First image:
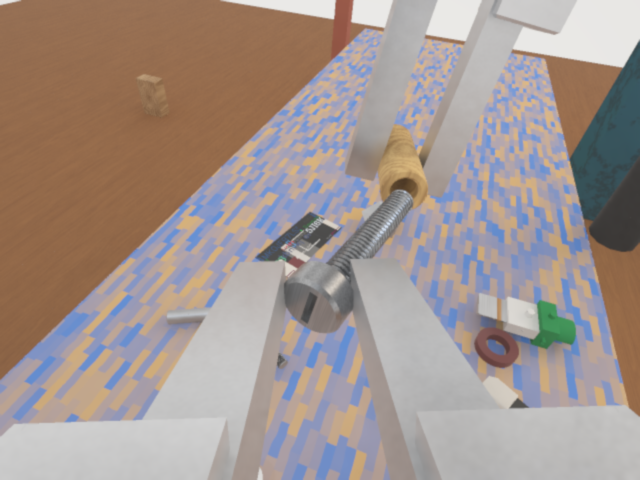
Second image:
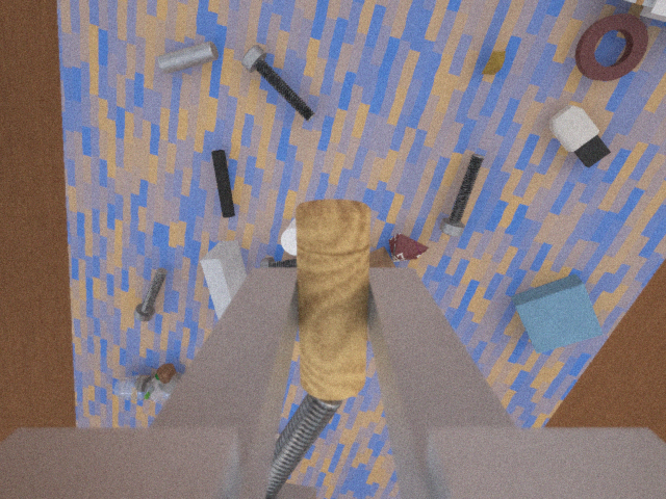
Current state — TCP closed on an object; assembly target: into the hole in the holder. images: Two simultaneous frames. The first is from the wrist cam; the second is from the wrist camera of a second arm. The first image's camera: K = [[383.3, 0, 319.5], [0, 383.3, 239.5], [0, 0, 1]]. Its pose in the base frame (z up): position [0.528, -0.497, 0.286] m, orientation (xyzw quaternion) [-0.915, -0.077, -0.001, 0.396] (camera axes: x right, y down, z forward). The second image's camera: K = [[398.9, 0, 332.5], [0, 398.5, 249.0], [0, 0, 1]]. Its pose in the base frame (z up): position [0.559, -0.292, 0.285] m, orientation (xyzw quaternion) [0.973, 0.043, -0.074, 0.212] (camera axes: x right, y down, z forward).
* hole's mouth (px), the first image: x=404, y=192
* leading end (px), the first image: x=401, y=200
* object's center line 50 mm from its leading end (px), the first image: x=335, y=277
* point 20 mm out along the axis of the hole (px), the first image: x=410, y=220
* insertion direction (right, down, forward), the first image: [0.06, -0.60, 0.80]
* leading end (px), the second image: x=328, y=392
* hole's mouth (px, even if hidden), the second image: x=332, y=379
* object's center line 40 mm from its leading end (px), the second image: x=272, y=473
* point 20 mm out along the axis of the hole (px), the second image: x=332, y=436
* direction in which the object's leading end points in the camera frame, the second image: [0.46, -0.80, -0.38]
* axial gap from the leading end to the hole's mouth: 5.1 mm
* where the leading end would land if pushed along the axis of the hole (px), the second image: x=328, y=377
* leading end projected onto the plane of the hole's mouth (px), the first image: x=400, y=194

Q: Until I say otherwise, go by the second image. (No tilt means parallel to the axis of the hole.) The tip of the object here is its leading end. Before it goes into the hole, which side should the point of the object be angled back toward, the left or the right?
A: It should be angled back toward the left.

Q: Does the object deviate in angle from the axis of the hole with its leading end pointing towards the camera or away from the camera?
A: towards

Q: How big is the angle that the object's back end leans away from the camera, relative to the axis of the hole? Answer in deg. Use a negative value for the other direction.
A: 8

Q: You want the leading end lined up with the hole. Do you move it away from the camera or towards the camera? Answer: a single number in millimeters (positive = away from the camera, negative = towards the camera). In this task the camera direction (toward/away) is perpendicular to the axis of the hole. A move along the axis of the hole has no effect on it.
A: -1.2

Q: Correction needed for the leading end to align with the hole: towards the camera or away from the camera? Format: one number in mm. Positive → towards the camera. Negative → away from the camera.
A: 1.2
